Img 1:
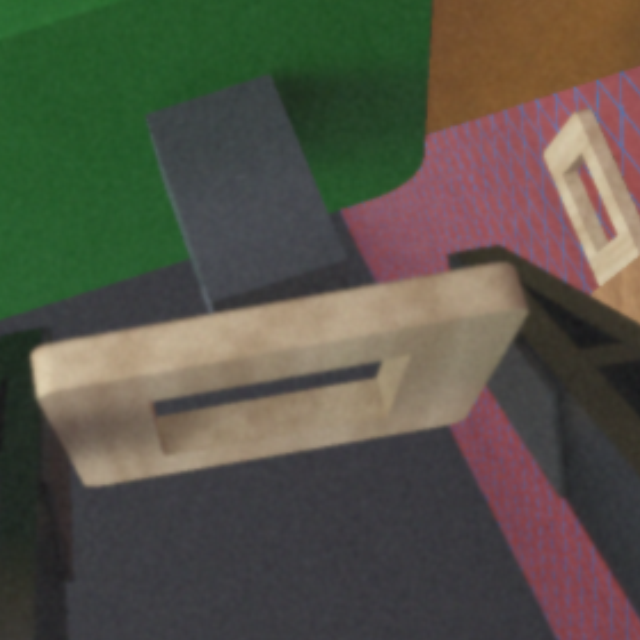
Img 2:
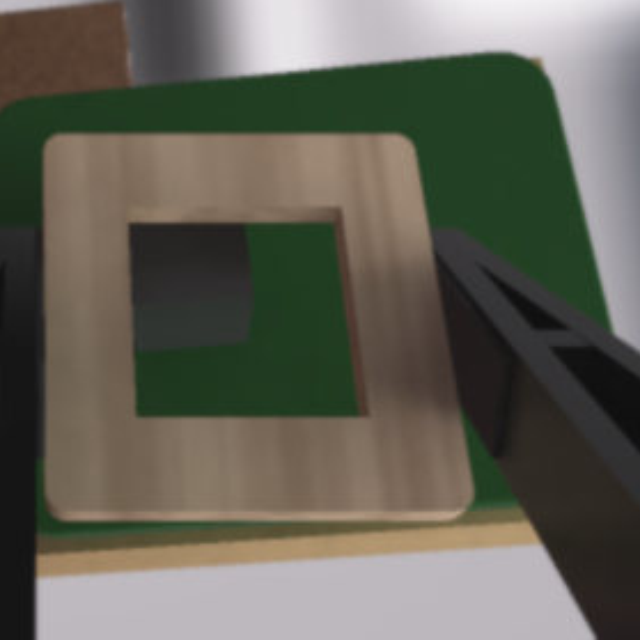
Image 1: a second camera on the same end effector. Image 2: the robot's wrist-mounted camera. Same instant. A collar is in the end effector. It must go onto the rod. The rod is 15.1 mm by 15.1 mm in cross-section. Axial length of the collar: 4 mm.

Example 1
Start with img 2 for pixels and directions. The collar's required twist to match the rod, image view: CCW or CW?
CCW
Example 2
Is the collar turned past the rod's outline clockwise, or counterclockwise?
clockwise
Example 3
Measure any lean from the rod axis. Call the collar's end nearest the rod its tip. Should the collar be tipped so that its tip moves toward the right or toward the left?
Its tip should move toward the right.
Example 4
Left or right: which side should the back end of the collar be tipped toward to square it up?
Left
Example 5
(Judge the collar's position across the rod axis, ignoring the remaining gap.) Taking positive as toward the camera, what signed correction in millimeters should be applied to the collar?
-12.7 mm
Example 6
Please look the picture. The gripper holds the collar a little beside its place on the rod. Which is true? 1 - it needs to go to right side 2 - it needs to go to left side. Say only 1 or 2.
2
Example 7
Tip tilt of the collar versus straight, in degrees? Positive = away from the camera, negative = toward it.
-8°
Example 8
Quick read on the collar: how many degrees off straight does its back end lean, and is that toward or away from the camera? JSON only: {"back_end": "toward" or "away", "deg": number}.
{"back_end": "away", "deg": 8}
